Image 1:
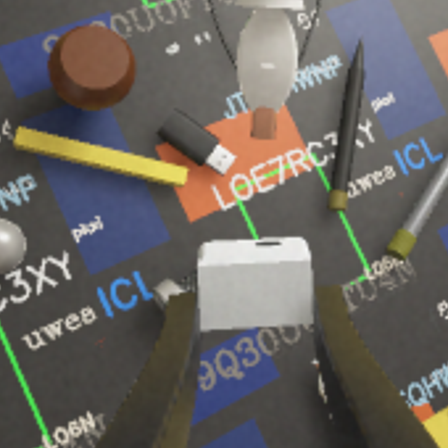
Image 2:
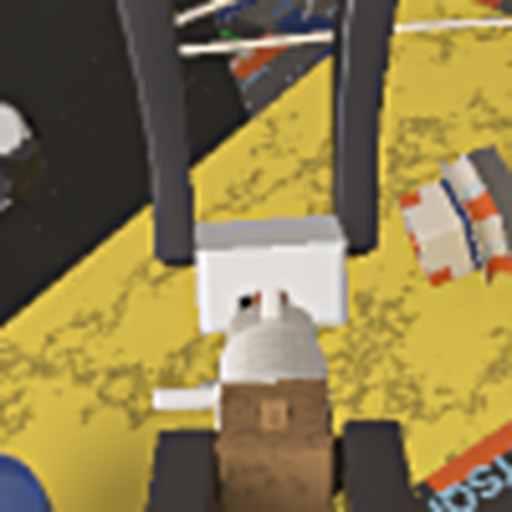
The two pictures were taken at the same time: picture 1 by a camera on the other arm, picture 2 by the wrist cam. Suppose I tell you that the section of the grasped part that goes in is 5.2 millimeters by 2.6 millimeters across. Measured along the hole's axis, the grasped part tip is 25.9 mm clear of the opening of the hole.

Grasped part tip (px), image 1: (263, 138)
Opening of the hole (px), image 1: (267, 243)
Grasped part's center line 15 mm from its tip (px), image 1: (266, 65)
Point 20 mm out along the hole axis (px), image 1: (264, 156)
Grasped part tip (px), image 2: (270, 297)
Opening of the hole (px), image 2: (255, 303)
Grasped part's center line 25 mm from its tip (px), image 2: (272, 364)
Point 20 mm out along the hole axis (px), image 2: (267, 351)
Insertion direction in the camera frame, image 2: [-0.15, -0.27, 0.95]
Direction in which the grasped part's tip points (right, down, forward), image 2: [-0.07, -0.27, 0.96]
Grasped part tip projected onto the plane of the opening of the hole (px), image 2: (255, 240)
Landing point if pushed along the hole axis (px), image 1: (268, 258)

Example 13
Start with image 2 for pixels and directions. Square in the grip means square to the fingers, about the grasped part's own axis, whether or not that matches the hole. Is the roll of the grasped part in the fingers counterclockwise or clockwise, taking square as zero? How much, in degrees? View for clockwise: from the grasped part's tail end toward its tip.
Hard to tell from this view: somewhere between 21.0° clockwise and 21.0° counterclockwise. A closer look or another angle would help.

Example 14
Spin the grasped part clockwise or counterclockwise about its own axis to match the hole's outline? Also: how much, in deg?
Can't tell exactly from this view: probably between 24.0° clockwise and 17.0° counterclockwise. A closer look or another angle would help.

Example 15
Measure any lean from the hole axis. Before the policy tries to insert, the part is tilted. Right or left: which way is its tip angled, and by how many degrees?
Right, 4.8 degrees

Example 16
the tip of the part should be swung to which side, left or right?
left

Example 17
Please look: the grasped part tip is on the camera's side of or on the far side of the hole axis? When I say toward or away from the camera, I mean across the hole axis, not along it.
Camera's side

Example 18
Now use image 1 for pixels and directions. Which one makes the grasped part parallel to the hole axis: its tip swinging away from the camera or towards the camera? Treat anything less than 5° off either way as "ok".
ok

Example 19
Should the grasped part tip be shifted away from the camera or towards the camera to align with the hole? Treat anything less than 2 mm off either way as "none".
Away
